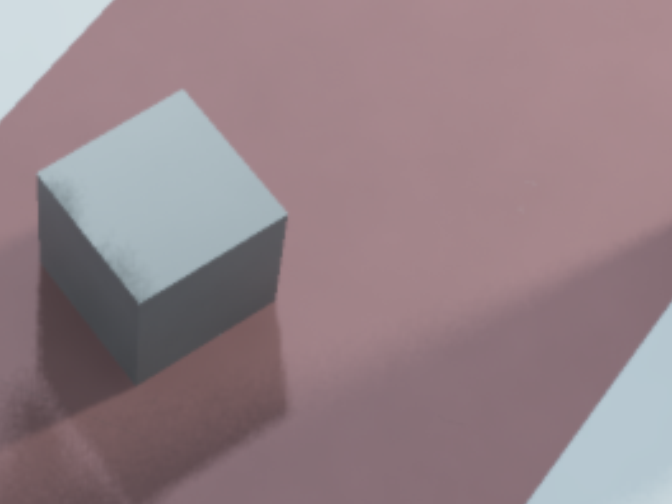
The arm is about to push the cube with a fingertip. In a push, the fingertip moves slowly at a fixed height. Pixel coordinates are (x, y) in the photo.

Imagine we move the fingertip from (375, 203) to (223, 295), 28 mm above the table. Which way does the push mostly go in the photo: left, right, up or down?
left

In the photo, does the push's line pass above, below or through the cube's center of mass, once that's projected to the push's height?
Below it

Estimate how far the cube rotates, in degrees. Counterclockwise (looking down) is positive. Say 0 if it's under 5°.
-43
